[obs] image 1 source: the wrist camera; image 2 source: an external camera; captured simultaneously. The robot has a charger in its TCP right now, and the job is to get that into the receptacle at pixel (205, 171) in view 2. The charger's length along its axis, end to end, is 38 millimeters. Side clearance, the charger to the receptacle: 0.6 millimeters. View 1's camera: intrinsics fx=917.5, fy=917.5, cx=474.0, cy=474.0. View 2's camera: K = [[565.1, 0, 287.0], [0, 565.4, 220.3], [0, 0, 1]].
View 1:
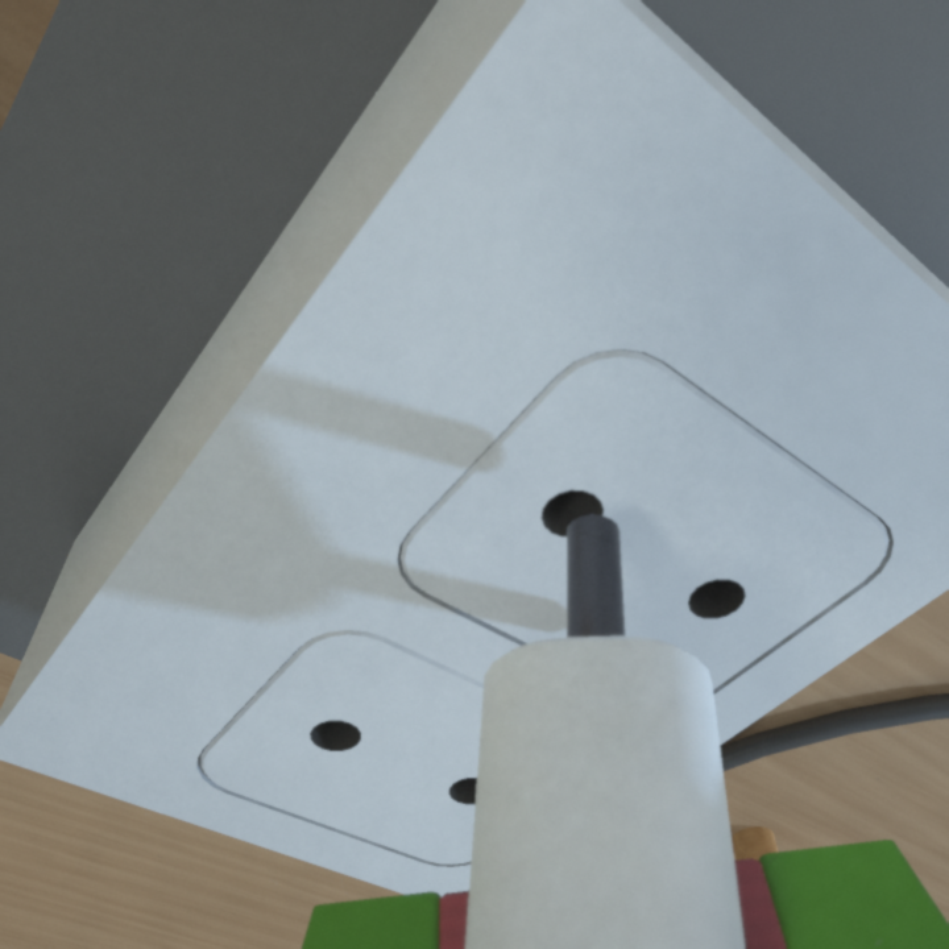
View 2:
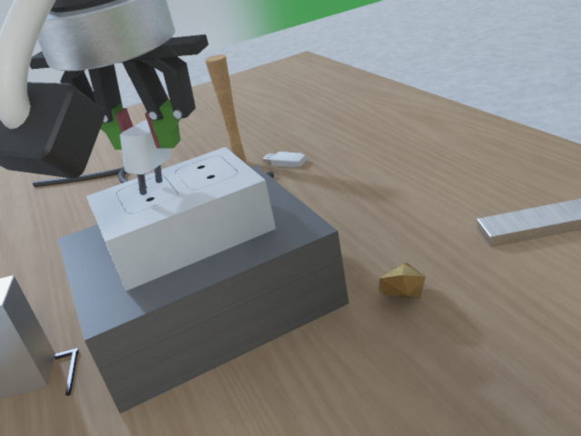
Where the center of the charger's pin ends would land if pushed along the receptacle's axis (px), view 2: [153, 193]

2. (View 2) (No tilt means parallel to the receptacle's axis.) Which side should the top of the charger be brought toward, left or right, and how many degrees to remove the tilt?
Left, 11°

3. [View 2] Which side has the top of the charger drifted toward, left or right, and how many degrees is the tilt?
Right, 11°
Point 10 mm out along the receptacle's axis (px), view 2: [201, 157]

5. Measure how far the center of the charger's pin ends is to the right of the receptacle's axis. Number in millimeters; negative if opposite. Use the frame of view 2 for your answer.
-34.7

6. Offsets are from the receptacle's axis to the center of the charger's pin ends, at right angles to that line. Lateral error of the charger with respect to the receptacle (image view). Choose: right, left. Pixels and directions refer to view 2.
Left
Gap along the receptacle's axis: 4.1 mm
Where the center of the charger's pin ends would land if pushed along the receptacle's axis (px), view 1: [593, 564]
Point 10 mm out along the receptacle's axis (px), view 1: [405, 846]

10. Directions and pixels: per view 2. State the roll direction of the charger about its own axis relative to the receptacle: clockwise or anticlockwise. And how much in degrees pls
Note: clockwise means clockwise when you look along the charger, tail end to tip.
43° clockwise

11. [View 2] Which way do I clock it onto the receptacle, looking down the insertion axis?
Counterclockwise

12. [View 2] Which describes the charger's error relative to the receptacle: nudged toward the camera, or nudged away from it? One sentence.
It's nudged toward the camera.

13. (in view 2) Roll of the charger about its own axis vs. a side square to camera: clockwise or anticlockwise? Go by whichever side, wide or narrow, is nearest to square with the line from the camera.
Clockwise

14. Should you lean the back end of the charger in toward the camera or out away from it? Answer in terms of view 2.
toward

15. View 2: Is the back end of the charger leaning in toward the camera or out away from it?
away
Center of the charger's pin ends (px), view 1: [599, 595]
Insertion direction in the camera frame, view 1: [-0.05, -0.62, 0.79]
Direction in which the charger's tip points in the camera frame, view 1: [0.07, -0.72, 0.69]
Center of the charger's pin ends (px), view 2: [151, 188]
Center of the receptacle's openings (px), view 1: [406, 764]
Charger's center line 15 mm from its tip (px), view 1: [604, 748]
